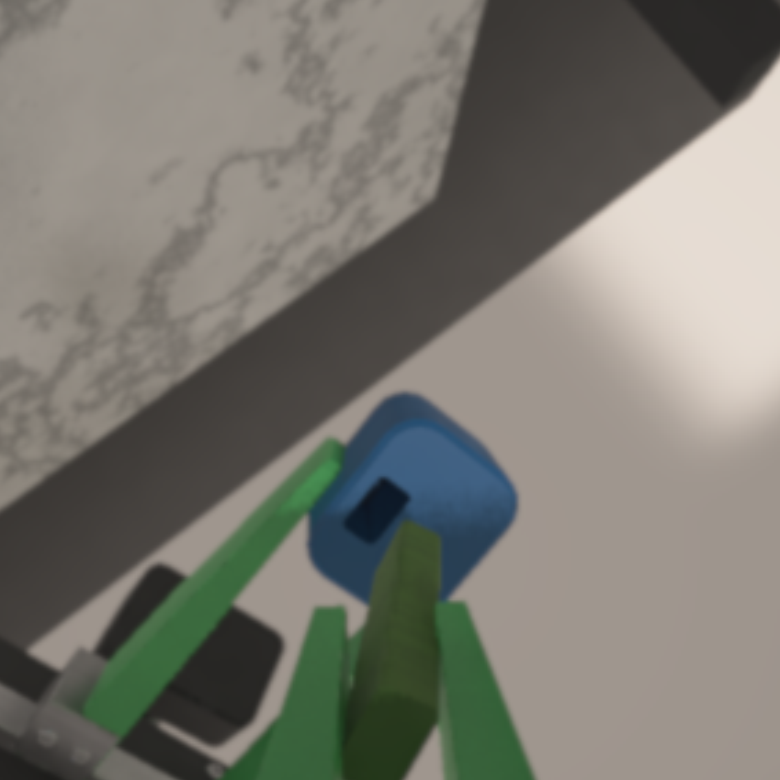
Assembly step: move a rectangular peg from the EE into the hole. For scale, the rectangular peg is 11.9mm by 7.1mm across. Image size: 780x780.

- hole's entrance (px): (376, 511)
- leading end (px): (407, 557)
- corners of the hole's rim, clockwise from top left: (381, 473), (413, 497), (372, 547), (339, 525)
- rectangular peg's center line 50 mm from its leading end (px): (390, 706)
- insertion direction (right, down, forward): [-0.12, -0.36, 0.92]
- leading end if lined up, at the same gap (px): (383, 543)
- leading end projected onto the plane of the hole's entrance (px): (398, 524)

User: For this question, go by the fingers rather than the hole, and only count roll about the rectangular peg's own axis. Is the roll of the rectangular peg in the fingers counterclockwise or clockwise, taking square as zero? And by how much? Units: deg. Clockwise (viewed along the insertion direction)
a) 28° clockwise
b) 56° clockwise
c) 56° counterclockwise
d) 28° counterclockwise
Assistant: a

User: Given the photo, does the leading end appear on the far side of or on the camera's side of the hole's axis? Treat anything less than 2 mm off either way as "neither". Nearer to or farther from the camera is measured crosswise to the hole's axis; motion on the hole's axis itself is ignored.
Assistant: far side

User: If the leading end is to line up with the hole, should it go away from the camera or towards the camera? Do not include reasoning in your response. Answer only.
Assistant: towards

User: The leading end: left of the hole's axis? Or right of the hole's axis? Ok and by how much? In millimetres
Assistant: right, 3 mm

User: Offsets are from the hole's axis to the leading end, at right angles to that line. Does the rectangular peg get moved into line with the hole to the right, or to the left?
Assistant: left

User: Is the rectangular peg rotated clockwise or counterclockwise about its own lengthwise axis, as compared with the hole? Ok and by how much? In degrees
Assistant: counterclockwise, 12°

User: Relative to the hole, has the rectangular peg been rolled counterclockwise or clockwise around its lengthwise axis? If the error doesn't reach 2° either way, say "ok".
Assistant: counterclockwise

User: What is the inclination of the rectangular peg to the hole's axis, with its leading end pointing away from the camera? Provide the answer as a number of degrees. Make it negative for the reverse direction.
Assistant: 4

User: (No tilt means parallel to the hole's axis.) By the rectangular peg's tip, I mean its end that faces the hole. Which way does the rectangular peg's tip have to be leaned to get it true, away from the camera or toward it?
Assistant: Toward
